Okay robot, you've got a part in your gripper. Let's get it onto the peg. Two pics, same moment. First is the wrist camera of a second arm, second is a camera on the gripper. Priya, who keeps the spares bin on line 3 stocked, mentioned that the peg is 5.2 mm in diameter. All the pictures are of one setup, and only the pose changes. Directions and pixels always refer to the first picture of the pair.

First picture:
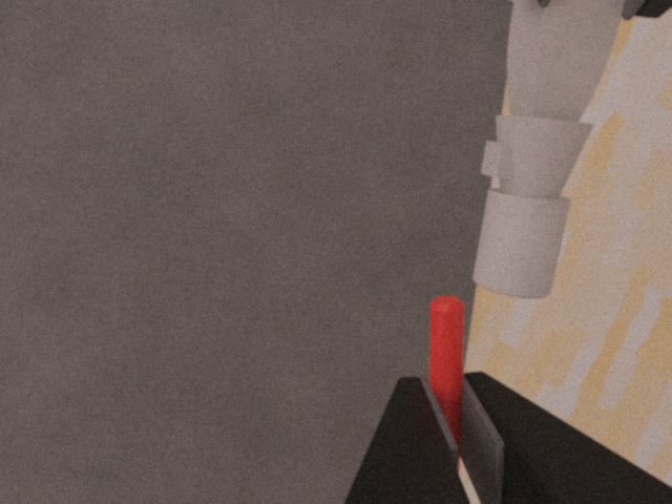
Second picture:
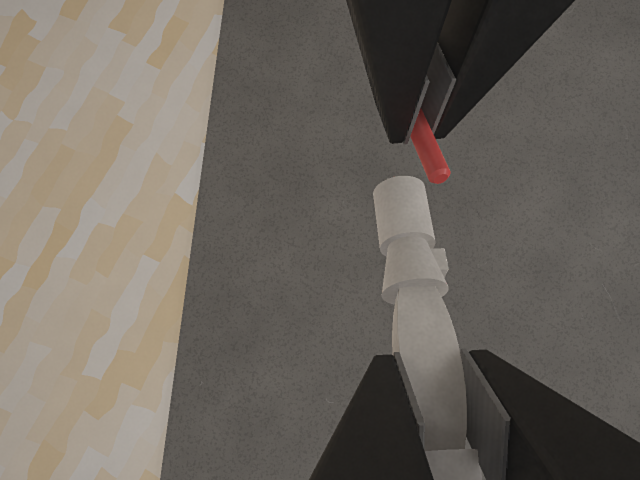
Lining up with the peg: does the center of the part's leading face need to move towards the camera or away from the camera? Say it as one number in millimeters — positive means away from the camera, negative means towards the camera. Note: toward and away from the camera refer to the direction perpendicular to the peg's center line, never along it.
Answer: -4.3
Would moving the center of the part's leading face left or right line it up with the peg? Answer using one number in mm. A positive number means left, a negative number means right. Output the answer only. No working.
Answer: 9.4
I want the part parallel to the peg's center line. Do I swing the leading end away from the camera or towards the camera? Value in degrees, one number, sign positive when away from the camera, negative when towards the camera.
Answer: 6
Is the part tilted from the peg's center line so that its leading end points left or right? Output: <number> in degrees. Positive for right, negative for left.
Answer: -7

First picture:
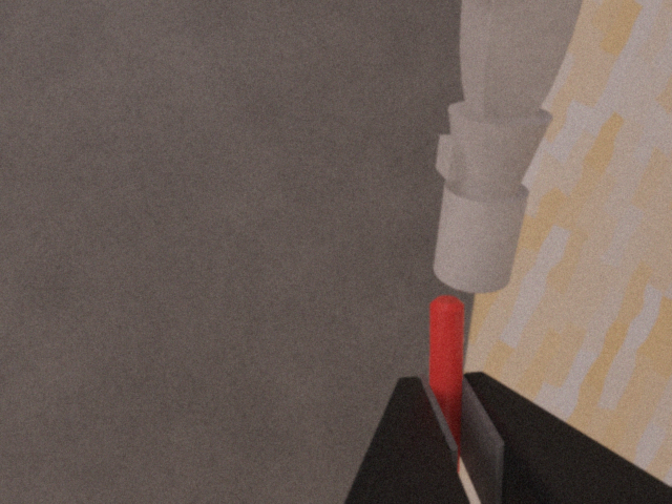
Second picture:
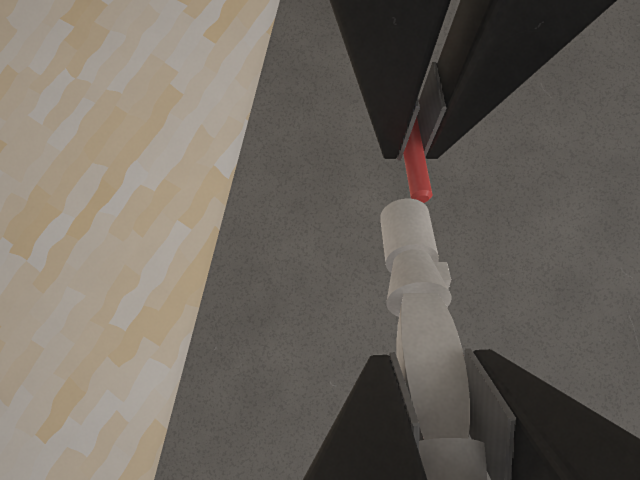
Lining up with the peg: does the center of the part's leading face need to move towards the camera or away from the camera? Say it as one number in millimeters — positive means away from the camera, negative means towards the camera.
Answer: -3.4
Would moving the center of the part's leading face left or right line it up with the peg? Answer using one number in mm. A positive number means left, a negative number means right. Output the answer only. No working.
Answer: 3.5
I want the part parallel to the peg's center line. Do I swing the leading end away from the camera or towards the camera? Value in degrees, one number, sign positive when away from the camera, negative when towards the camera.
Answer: -10
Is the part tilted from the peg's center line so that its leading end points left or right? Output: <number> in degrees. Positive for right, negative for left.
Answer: -7

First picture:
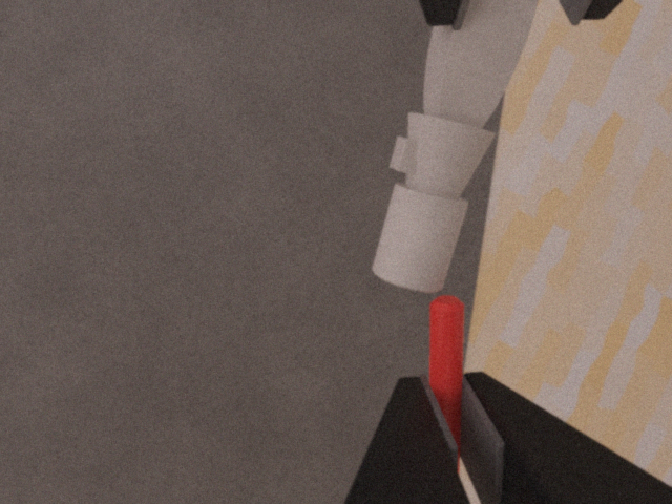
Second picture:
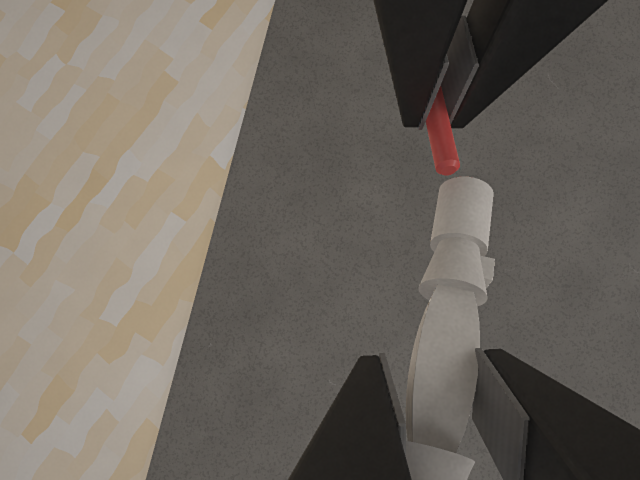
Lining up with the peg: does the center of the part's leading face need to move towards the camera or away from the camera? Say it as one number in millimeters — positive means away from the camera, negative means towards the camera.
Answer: -3.9
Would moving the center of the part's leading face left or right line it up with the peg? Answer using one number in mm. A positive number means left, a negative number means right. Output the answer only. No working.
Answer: -6.3
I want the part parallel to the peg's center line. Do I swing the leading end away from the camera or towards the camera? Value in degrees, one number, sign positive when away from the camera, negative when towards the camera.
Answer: 7
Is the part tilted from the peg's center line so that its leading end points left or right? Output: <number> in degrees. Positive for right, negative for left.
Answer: -16
